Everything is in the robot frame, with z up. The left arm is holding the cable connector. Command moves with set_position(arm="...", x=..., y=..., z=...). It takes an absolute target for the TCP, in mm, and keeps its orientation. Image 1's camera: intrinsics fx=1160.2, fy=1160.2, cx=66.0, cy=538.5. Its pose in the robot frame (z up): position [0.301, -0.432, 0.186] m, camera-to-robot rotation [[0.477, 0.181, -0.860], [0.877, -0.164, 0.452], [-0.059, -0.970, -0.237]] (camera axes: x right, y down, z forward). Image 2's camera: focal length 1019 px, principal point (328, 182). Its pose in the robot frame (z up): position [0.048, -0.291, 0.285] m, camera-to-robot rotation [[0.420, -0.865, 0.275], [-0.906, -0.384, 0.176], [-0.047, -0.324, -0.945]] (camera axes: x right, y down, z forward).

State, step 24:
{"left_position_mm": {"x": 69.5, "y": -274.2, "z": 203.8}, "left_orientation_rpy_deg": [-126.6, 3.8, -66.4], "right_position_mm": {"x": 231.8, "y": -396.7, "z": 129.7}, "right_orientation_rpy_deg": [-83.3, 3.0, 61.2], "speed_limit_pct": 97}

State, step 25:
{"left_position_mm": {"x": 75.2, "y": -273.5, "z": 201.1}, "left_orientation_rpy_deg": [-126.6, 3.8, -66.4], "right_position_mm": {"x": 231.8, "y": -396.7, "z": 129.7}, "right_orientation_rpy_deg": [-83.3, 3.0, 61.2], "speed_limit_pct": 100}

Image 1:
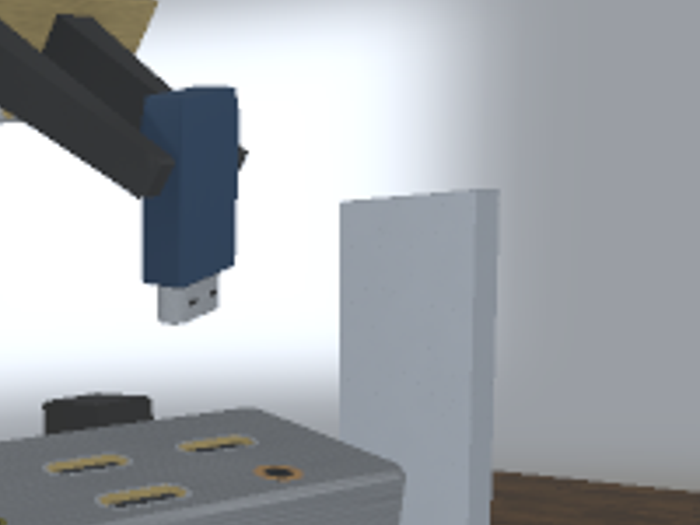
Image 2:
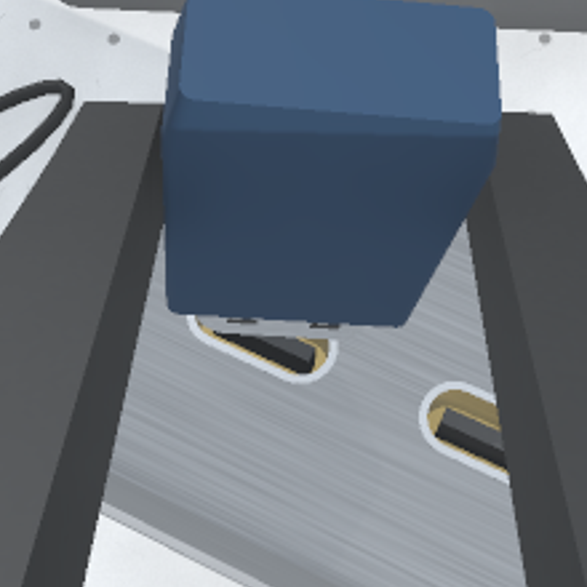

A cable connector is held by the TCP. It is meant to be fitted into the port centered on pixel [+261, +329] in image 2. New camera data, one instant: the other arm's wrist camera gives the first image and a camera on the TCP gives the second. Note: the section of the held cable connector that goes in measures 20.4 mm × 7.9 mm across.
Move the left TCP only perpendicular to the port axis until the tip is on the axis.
set_position(arm="left", x=80.8, y=-266.7, z=200.2)
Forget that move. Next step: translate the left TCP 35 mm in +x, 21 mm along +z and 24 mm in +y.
set_position(arm="left", x=110.2, y=-249.5, z=222.1)
